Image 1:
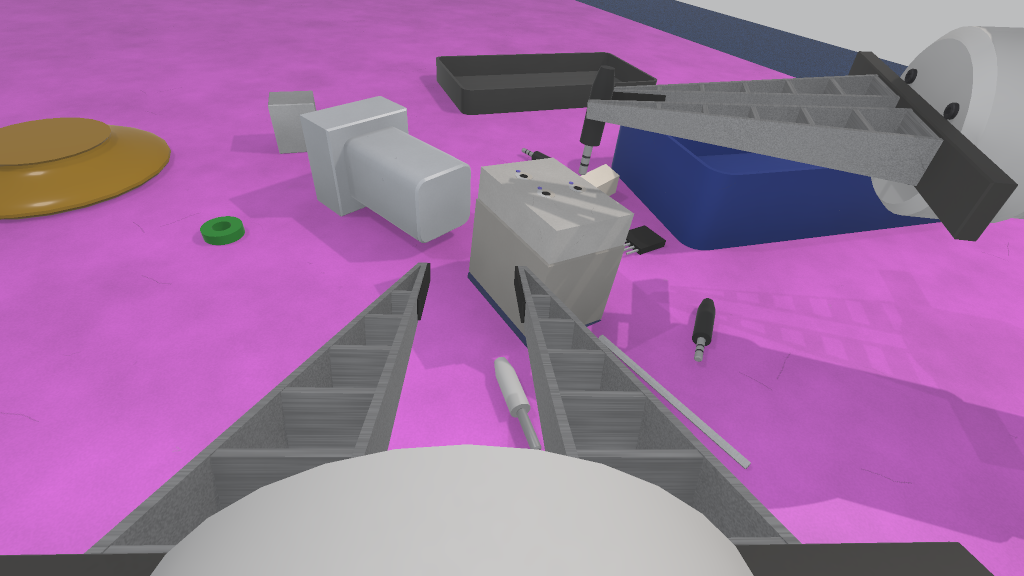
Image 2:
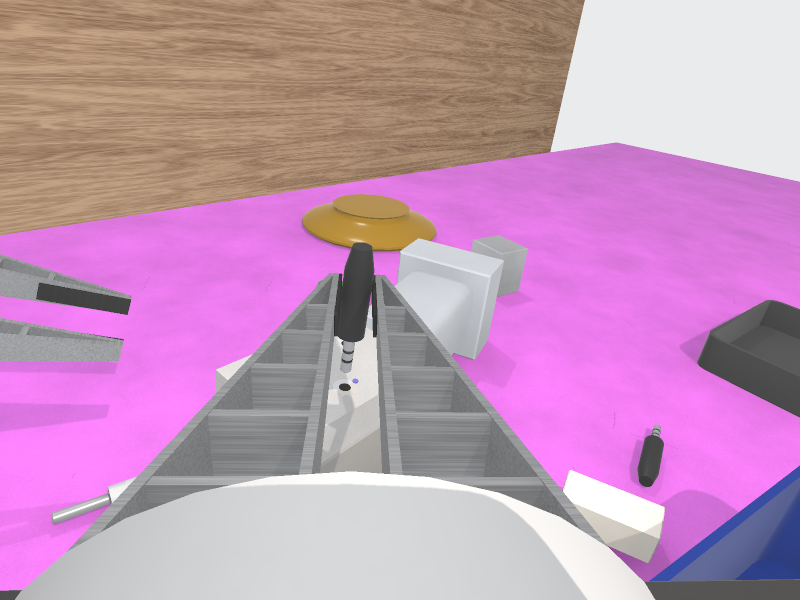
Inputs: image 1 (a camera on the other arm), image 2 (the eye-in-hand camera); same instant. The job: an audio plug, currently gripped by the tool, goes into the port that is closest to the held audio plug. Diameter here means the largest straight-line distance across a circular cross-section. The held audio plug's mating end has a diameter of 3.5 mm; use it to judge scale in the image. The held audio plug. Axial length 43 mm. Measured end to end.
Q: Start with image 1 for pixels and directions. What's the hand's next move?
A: Move the audio plug 0.5 mm to the far side. Then slide it straight in.
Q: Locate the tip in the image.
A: (582, 173)
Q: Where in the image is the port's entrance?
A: (577, 188)
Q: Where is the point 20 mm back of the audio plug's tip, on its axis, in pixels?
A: (593, 128)
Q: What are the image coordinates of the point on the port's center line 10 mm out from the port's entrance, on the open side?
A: (582, 166)
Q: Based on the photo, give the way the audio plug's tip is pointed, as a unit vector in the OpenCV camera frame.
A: [-0.14, 0.79, 0.60]
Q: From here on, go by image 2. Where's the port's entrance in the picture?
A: (344, 387)
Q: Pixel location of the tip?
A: (345, 370)
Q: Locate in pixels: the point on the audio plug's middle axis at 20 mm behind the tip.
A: (352, 317)
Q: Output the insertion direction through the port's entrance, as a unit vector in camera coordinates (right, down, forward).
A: [-0.16, 0.86, 0.49]
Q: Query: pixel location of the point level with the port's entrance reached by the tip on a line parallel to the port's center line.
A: (343, 388)
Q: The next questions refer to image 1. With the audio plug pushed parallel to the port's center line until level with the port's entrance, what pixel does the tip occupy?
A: (578, 188)
